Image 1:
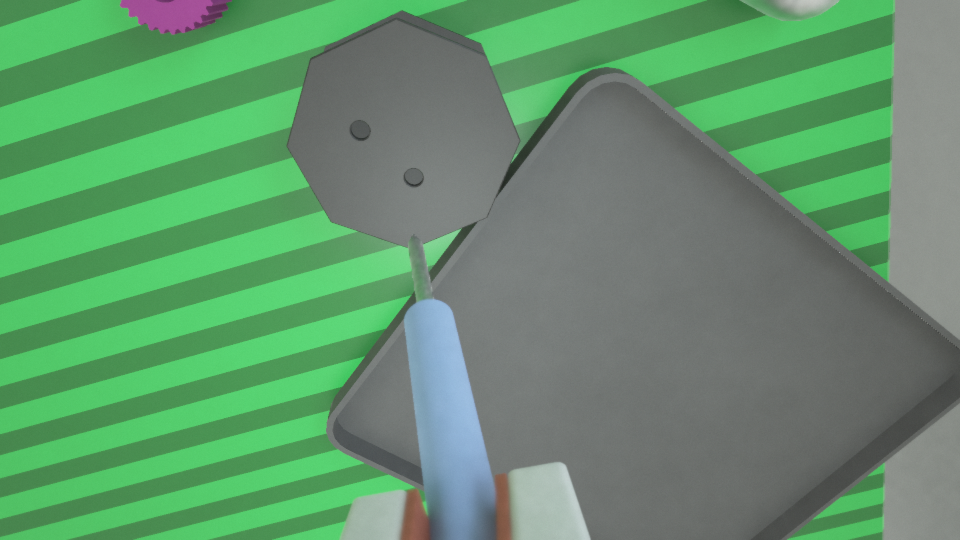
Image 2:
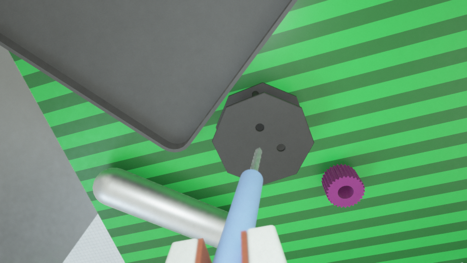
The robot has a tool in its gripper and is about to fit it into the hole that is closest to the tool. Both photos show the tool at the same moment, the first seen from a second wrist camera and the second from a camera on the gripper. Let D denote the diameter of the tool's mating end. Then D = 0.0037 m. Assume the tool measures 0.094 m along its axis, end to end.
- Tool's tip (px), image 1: (413, 234)
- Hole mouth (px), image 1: (413, 177)
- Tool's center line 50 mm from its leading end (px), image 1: (436, 362)
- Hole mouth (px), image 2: (259, 127)
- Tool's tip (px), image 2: (259, 147)
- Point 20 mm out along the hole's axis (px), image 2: (260, 140)
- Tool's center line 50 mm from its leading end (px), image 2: (247, 196)
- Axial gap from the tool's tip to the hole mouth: 35.4 mm
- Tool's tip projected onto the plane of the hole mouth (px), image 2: (258, 123)
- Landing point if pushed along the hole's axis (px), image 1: (418, 187)

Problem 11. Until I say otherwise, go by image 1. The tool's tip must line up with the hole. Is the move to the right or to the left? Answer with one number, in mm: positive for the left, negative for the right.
1.7

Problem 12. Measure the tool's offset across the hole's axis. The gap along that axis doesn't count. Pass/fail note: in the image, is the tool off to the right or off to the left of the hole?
Off to the right

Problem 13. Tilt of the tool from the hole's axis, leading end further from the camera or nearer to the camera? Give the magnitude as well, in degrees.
Nearer, 3 degrees

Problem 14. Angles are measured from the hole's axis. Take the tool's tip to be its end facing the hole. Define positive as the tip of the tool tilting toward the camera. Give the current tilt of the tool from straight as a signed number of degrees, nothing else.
3

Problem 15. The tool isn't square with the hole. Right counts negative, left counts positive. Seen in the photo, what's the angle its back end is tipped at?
-8°

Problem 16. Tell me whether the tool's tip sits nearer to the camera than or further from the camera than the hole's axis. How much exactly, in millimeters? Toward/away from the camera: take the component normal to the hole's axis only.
Further, 2.8 mm

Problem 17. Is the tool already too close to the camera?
No

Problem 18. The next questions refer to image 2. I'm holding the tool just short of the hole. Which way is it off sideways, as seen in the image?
Left.

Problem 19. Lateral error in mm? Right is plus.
-1.0 mm

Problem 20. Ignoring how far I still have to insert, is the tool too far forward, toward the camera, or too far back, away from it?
It's too far forward.
